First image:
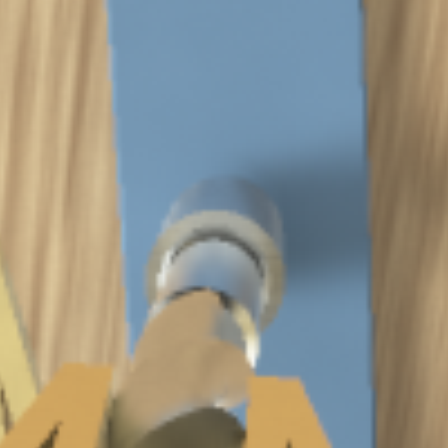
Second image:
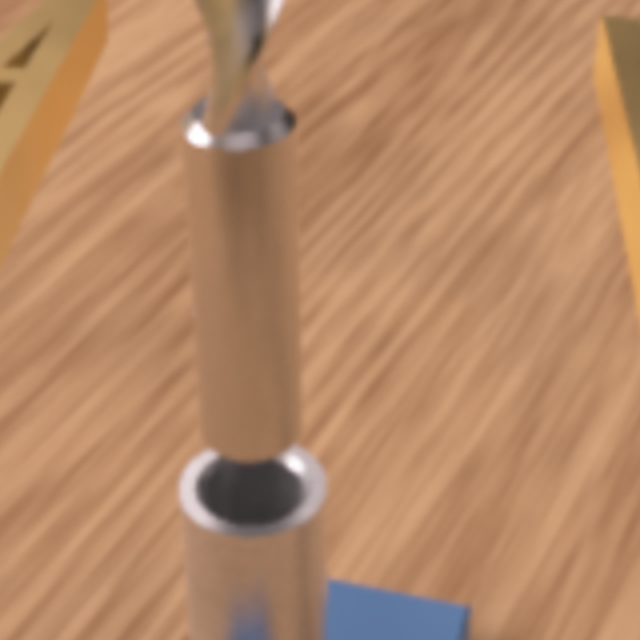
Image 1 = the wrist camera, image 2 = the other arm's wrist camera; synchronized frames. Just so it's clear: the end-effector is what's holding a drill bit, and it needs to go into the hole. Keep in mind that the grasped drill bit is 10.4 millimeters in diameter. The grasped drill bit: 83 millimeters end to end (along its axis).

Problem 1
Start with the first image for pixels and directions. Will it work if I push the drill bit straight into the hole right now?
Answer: Yes. It's lined up and straight, so slide it straight in.
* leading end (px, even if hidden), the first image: [213, 289]
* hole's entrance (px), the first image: [214, 281]
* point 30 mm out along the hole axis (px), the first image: [206, 324]
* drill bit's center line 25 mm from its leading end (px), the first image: [204, 325]
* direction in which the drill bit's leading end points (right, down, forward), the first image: [0.05, -0.30, 0.95]
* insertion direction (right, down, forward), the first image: [0.04, -0.30, 0.95]
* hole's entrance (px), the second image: [253, 485]
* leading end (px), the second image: [252, 435]
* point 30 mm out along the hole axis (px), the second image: [244, 242]
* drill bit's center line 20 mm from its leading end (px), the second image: [245, 271]
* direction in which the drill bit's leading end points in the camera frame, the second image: [0.00, 0.86, 0.51]
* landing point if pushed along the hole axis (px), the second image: [253, 484]
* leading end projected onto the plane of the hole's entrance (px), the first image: [215, 280]
